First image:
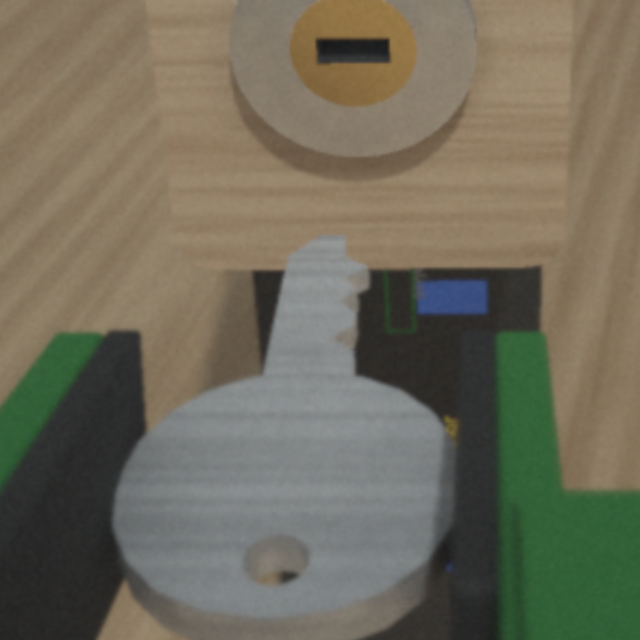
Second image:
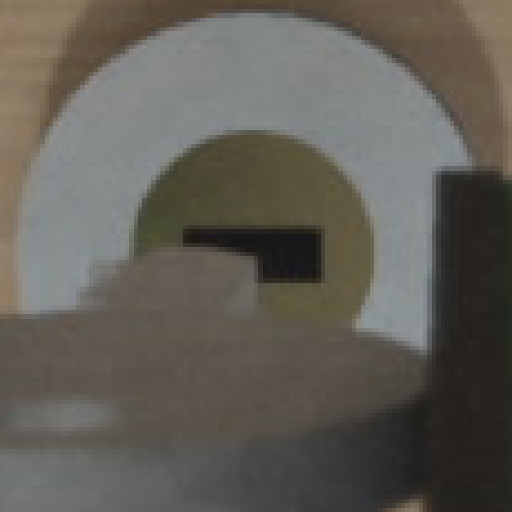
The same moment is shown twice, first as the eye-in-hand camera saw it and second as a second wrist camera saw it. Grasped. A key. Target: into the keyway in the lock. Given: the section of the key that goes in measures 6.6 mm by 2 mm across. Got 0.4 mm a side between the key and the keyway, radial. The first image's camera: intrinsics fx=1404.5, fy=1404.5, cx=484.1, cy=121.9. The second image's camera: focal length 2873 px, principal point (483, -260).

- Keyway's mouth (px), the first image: (353, 50)
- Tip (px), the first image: (333, 245)
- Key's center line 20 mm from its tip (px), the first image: (306, 406)
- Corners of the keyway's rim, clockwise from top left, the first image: (315, 38), (389, 37), (390, 63), (317, 63)
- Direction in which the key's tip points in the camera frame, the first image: [0.00, -0.49, 0.87]
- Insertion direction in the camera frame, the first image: [-0.02, -0.49, 0.87]
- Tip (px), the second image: (182, 272)
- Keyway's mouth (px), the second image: (252, 254)
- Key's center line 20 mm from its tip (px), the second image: (120, 366)
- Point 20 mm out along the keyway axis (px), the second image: (208, 324)
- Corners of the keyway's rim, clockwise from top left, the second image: (181, 226), (323, 227), (323, 282), (181, 281)
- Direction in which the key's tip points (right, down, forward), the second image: [0.00, 0.02, 1.00]
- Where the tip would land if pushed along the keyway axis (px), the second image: (250, 182)
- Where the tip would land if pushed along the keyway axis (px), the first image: (356, 83)

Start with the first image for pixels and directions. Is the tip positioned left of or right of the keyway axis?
Right

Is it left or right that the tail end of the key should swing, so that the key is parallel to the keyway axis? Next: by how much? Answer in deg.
Right, 1°

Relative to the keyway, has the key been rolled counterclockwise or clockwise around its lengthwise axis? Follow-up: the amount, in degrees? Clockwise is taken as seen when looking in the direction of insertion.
0°

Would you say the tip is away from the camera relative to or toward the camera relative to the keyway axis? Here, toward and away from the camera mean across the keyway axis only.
Away

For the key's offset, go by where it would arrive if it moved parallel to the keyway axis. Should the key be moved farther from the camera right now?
No

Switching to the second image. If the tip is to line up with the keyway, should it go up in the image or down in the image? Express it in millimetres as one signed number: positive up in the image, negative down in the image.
-3.6

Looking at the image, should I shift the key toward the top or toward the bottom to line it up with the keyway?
Shift it toward the bottom of the image.
